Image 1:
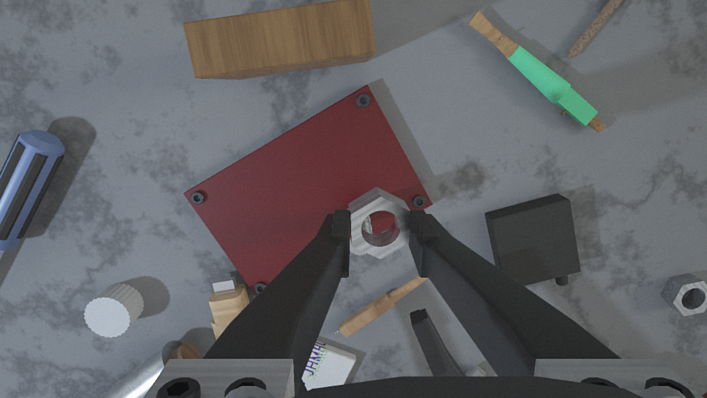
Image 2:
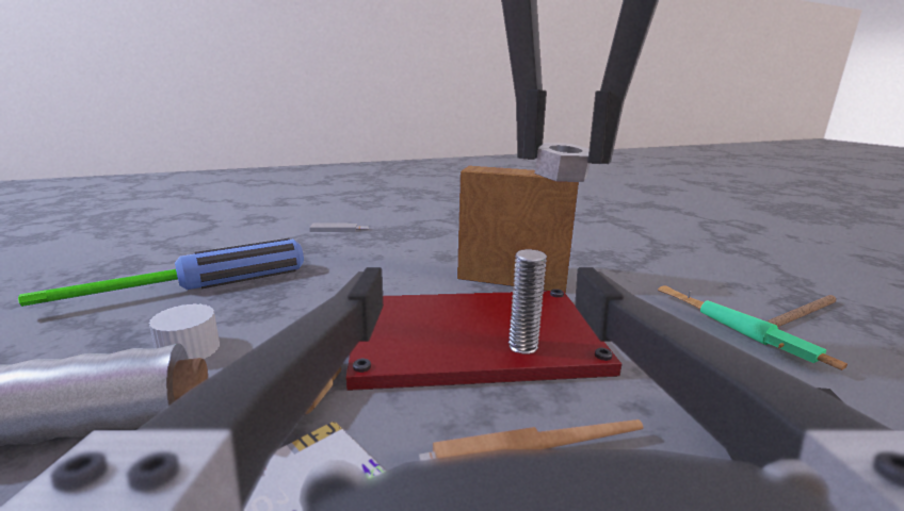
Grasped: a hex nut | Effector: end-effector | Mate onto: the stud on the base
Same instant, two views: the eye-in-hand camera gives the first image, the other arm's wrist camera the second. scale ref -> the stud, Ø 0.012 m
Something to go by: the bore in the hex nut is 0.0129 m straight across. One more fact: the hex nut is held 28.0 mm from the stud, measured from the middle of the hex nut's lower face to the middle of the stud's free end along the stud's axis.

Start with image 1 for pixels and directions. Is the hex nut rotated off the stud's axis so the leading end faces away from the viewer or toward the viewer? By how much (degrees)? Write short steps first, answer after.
If it were straight, the hex nut would be seen about 18° from end-on
It's seen about 24° from end-on
Its back end leans 24 - 18 = 6° away from the viewer, so its leading end points toward the viewer
Final answer: Toward, 6°
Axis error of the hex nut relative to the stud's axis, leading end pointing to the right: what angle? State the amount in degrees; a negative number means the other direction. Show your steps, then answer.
Leading end at (376, 216)
10 mm back along its center line: (380, 228)
If it were straight, that would be at (378, 226)
The difference has a component of 2.1 px to the right
At about 3.09 px/mm, that's 2.1 / 3.09 = 0.7 mm
Its back end leans asin(0.7 / 10) = 4° that way, so its leading end points to the left
Final answer: -4
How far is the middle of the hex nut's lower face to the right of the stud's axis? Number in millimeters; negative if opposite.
7.5
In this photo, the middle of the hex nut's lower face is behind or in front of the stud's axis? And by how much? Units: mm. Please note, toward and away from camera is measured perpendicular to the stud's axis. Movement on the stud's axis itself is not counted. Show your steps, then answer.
Image 1: leading end at (376, 216), stud at (359, 243)
Image 2: leading end at (561, 174), stud at (531, 254)
Let g be the gap along the axis, d the offset away from image 1's camera, and s the offset to the right in image 1
s ≈ 7.5 mm
In image 1 it looks -8.5 mm out along the axis: 0.36 g + 0.93 d - 0.05 s = -8.5
In image 2 it looks 32.8 mm out along the axis: 0.94 g - 0.34 d - 0.03 s = 32.8
Solving: g = 28.0 mm, d = -19.6 mm
Final answer: In front, 19.6 mm
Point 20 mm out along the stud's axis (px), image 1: (361, 262)
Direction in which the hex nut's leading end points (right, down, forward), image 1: [-0.10, -0.34, 0.94]
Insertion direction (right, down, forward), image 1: [-0.02, -0.26, 0.96]
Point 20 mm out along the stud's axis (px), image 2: (535, 203)
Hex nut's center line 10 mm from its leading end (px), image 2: (565, 149)
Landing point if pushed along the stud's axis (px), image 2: (554, 241)
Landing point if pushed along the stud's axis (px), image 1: (371, 196)
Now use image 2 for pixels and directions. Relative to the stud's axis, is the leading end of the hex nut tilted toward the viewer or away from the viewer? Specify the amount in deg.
Away, 5°
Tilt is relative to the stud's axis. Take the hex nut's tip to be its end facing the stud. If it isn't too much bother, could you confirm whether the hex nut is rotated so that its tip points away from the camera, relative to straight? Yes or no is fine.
Yes
